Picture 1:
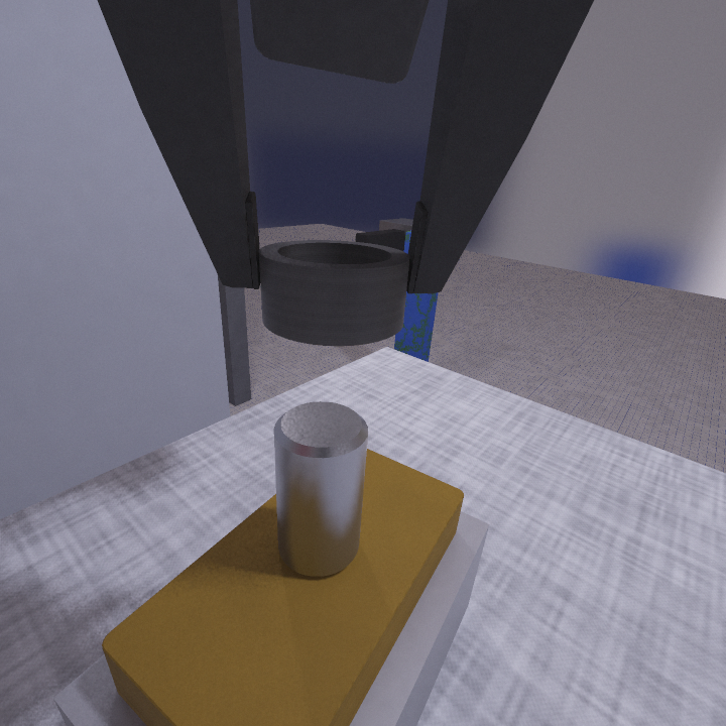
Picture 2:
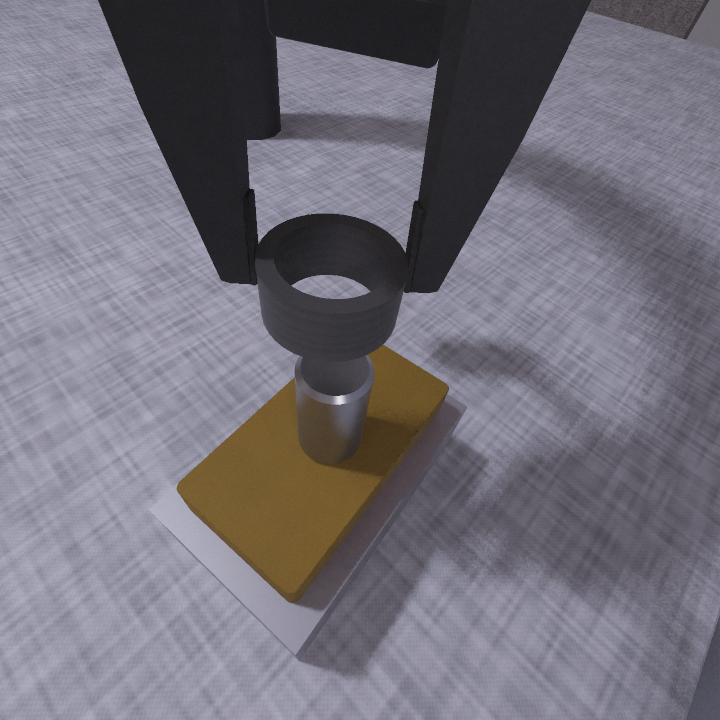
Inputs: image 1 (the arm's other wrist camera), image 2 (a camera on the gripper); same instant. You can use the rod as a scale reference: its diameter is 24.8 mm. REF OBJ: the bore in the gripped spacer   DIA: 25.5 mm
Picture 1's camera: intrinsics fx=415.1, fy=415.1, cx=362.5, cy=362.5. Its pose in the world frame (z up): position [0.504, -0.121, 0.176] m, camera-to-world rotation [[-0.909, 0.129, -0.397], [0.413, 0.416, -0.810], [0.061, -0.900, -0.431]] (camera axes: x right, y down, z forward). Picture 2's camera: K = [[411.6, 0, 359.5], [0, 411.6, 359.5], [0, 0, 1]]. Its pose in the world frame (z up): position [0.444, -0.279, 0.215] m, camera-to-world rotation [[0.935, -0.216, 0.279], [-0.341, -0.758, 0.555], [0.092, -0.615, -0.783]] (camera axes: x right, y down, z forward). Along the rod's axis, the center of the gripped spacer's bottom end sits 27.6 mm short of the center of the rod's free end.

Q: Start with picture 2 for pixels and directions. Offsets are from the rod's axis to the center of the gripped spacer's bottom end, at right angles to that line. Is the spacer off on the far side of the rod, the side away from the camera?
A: No

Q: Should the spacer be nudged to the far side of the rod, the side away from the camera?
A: Yes

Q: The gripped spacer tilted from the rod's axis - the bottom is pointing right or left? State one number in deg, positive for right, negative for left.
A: -1

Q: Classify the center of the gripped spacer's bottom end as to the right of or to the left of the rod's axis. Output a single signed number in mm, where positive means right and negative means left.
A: -2

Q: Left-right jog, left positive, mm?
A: -2 mm

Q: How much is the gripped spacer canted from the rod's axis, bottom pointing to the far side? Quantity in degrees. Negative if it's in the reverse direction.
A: 1

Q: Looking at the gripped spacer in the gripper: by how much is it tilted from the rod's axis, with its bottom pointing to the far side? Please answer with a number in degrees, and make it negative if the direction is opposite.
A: 1
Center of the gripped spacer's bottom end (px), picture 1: (333, 319)
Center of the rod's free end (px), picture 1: (321, 422)
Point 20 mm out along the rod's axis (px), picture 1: (323, 353)
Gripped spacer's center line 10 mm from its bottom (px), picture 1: (334, 278)
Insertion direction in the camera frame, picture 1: [-0.06, 0.90, 0.43]
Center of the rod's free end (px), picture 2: (335, 367)
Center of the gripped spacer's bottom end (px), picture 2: (330, 309)
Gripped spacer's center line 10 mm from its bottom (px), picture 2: (331, 278)
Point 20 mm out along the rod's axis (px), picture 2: (338, 322)
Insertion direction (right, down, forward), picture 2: [-0.09, 0.61, 0.78]
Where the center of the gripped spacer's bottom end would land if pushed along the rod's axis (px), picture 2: (326, 374)
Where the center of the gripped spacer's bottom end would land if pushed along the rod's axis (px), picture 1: (330, 416)
